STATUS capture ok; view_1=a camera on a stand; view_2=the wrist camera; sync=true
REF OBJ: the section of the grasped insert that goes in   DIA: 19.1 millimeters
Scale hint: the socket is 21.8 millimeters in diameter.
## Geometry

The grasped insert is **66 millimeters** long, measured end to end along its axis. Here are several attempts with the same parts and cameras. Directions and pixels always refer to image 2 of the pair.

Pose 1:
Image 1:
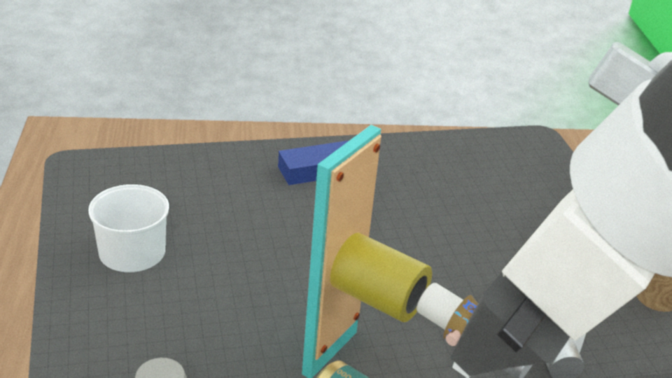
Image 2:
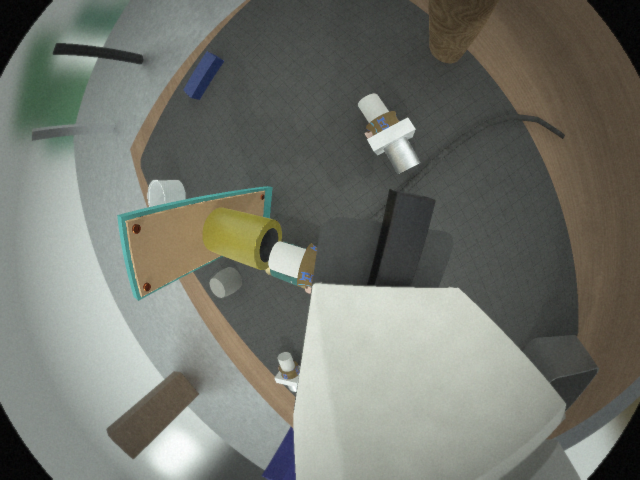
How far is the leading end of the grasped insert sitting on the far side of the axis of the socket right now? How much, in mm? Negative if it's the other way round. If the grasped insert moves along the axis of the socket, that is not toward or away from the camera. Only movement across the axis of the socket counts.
-3
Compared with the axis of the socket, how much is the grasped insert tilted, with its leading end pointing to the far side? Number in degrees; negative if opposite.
-6
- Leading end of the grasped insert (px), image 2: [275, 255]

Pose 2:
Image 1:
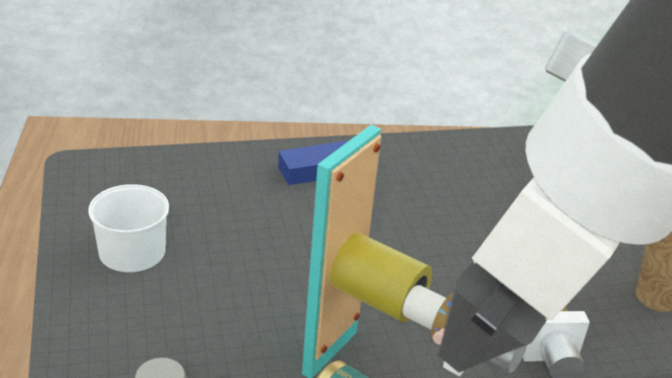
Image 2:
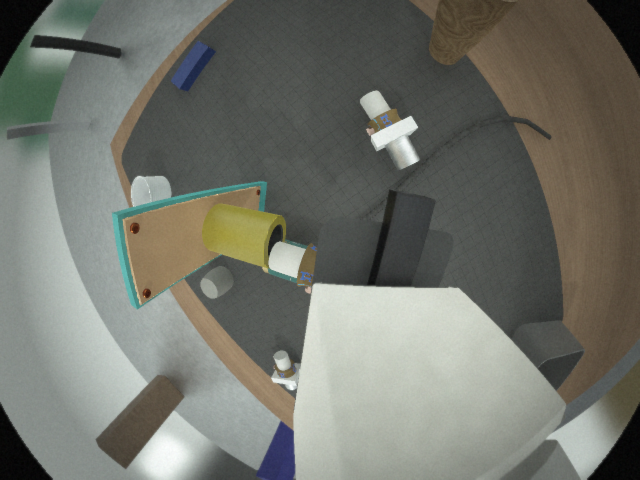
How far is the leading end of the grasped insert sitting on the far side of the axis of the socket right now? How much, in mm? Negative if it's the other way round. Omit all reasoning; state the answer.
+2
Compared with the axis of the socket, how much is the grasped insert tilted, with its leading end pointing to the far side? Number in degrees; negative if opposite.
+1
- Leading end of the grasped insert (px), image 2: [275, 255]
